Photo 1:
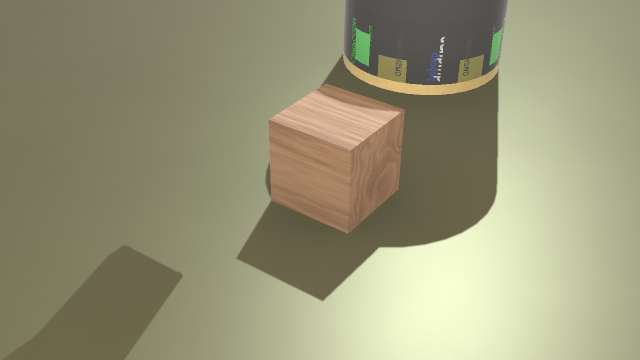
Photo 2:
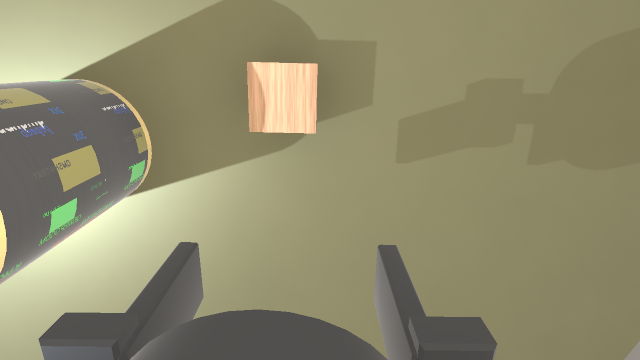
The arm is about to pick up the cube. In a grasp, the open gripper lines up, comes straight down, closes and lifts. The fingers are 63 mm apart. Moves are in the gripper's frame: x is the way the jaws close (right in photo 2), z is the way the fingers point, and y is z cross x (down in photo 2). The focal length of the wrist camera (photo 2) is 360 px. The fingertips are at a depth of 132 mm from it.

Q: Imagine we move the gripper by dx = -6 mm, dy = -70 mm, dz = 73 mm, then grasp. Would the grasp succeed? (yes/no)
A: yes
